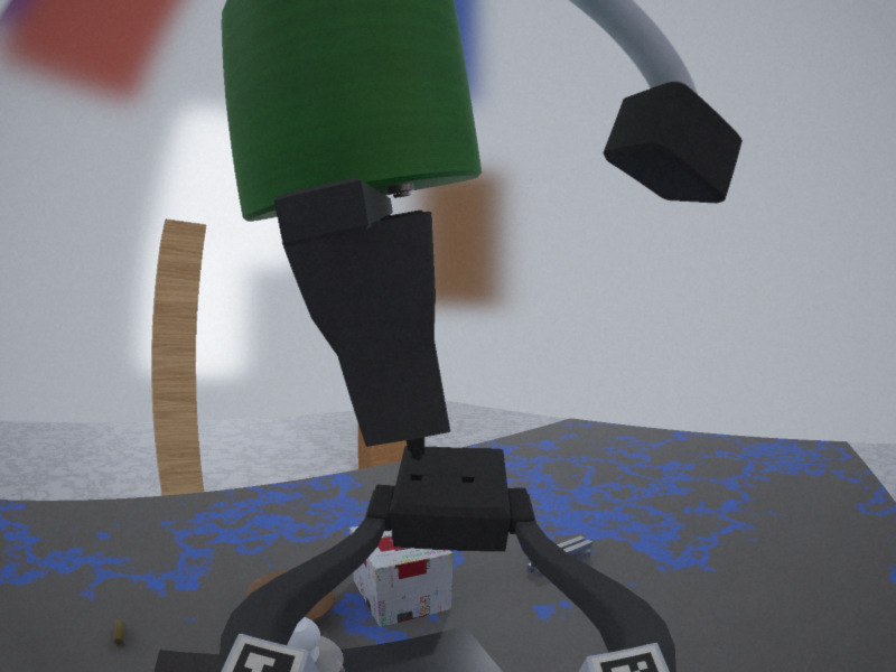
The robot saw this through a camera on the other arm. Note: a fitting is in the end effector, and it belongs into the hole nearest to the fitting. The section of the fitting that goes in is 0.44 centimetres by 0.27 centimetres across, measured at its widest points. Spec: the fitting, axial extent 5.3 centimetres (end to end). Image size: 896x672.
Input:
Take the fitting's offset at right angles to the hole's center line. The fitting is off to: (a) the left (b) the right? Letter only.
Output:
b

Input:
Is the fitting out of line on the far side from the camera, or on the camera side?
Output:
On the far side from the camera, 2.2 mm.

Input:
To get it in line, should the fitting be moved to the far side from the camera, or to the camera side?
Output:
To the camera side, 2.2 mm.

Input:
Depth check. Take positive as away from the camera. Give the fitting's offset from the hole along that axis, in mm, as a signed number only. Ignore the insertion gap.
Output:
+2.2

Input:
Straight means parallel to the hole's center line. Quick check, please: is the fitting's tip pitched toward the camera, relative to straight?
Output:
No

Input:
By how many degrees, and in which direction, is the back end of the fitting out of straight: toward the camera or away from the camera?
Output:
19°, toward the camera

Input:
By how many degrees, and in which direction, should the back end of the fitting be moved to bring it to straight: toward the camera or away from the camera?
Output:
19°, away from the camera
